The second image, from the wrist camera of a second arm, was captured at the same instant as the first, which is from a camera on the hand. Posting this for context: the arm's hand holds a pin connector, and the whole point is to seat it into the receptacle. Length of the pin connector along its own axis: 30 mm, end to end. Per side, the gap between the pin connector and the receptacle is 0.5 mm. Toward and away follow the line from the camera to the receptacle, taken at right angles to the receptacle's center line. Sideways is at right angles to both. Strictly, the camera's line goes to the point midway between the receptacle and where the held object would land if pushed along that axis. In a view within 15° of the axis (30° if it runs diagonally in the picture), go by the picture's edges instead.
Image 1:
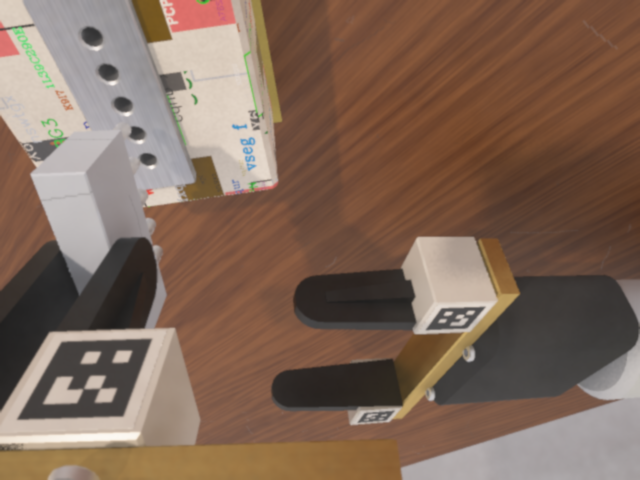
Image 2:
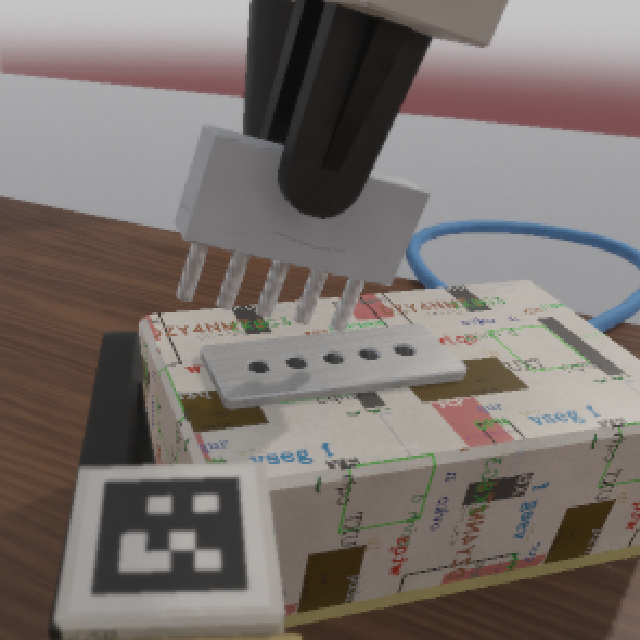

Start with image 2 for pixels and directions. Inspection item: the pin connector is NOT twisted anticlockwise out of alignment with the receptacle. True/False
True
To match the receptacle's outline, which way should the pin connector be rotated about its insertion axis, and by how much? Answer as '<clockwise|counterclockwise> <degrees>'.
counterclockwise 4
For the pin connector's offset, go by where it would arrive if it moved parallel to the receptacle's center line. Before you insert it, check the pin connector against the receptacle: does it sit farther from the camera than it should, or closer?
Closer
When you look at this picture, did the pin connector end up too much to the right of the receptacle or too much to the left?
left
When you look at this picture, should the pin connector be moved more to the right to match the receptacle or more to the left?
right
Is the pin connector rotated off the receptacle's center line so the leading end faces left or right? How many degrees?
12° left
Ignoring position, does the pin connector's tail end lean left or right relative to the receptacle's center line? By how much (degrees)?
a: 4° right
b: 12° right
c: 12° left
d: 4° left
b
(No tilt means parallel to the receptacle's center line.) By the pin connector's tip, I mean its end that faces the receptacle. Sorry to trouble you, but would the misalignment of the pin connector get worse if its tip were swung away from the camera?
No
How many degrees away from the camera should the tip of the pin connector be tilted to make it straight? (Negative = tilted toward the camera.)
11°
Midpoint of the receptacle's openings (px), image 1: x=122, y=106
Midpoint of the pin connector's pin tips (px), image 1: x=141, y=194
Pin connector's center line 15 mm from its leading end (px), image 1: x=120, y=229
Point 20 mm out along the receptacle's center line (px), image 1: x=108, y=165
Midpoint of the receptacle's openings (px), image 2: x=333, y=357
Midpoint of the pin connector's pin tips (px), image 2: x=263, y=313
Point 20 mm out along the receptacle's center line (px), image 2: x=349, y=268
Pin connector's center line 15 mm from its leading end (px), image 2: x=289, y=240
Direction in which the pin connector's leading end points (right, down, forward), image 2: [-0.28, 0.88, 0.39]
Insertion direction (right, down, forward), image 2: [-0.05, 0.84, 0.53]
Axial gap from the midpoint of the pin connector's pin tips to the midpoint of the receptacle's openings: 11.7 mm
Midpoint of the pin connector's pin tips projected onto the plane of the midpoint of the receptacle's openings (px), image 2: x=257, y=365
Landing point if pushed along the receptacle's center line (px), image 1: x=147, y=161
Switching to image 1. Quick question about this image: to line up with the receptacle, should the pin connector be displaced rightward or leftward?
It should be displaced leftward.
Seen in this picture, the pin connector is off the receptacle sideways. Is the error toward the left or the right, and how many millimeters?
Toward the right, 7.7 mm
